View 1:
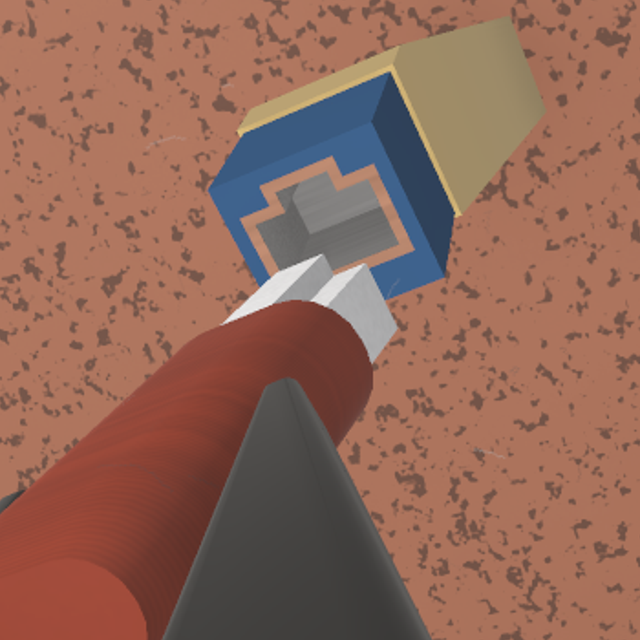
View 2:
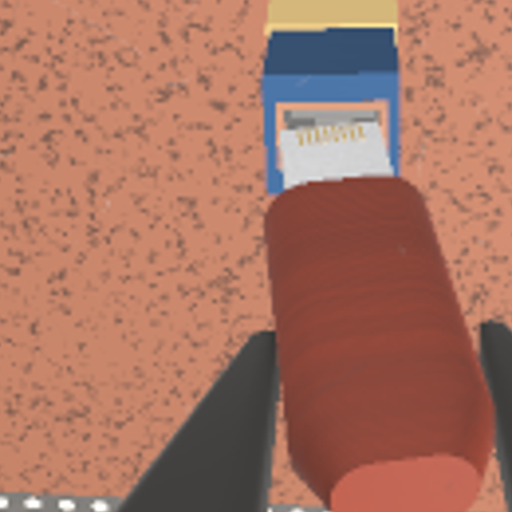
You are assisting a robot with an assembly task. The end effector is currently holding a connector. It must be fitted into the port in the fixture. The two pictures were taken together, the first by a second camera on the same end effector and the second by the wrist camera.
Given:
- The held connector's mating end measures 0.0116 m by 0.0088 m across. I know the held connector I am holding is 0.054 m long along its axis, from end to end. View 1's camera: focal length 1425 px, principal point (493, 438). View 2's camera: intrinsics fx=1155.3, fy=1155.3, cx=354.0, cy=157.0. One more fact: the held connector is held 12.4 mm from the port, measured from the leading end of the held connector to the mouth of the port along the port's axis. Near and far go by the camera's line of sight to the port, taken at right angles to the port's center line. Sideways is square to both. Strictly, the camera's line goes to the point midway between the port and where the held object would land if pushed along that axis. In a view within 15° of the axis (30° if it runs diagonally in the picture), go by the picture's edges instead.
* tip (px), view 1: (327, 316)
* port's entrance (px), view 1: (327, 234)
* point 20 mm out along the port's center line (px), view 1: (296, 317)
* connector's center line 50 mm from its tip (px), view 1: (80, 597)
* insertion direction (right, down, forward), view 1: [0.03, -0.48, 0.88]
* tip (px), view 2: (329, 149)
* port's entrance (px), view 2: (332, 135)
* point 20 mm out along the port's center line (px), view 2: (330, 205)
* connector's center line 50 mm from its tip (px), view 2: (398, 461)
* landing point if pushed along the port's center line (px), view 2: (330, 110)
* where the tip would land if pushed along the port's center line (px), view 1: (344, 265)

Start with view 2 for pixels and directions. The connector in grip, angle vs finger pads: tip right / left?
left

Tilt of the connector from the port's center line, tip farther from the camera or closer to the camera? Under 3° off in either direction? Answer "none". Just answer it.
closer

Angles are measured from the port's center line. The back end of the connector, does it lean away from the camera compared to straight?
Yes

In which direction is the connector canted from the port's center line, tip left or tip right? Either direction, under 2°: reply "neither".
left

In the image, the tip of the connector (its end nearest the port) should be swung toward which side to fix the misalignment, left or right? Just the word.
right

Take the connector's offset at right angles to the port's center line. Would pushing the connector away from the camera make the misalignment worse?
No

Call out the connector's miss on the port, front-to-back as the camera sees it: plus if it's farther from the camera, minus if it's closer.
-3.6 mm

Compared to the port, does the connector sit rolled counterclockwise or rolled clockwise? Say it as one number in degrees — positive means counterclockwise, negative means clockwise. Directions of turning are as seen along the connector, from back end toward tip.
2

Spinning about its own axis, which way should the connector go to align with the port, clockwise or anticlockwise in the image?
It should go clockwise.
